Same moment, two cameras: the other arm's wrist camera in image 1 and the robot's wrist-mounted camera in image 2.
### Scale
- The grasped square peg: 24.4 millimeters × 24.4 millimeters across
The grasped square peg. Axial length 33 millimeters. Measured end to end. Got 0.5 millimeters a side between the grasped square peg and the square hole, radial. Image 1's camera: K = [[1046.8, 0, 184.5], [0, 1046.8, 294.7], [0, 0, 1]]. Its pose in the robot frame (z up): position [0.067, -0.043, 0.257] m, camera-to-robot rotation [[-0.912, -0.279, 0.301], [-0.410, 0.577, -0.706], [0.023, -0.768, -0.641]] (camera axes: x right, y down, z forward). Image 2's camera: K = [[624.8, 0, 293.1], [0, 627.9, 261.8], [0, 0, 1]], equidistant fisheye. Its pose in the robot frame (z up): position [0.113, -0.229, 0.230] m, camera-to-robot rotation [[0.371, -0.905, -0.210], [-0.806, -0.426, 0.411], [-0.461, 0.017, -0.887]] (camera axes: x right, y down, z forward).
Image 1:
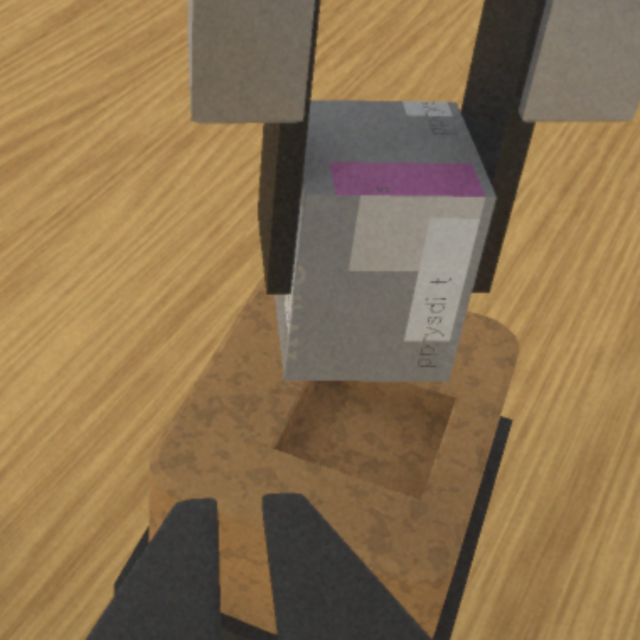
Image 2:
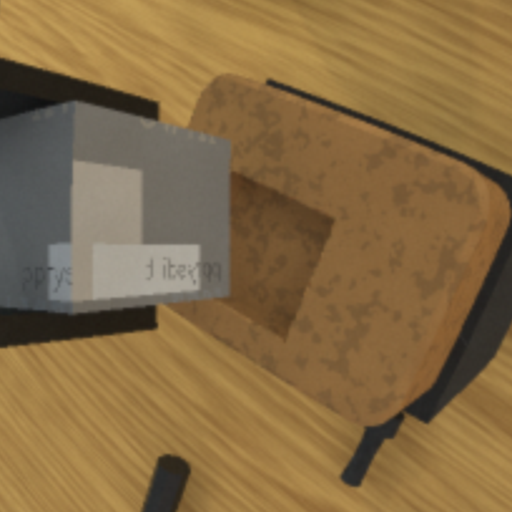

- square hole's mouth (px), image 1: (368,420)
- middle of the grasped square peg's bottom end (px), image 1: (355,326)
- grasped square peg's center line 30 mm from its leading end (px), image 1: (383,164)
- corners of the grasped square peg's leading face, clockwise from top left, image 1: (272,276), (418,278), (448,381), (284,380)
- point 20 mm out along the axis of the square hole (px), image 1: (384,335)
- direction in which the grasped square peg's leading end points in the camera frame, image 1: [-0.02, 0.77, 0.64]
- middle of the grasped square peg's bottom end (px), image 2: (169,220)
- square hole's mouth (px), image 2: (255,253)
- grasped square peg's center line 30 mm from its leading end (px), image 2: (27,212)
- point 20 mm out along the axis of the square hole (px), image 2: (195,253)
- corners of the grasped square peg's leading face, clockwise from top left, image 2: (117,154), (230,140), (230,296), (116,290)
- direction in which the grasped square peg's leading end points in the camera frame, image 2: [0.46, -0.02, 0.89]
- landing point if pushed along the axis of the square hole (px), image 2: (245,224)
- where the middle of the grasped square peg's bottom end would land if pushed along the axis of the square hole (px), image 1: (337,431)

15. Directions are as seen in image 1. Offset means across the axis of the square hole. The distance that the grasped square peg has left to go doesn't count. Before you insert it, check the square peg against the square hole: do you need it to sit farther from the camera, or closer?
Farther

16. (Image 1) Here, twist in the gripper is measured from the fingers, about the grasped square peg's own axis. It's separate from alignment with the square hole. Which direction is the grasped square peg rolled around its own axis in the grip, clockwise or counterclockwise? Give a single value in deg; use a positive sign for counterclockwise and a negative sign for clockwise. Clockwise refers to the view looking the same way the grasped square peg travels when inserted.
0

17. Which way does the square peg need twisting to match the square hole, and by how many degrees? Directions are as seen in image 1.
Clockwise, 25°

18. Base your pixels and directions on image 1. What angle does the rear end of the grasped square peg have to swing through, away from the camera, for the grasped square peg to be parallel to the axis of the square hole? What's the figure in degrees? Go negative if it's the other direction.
0
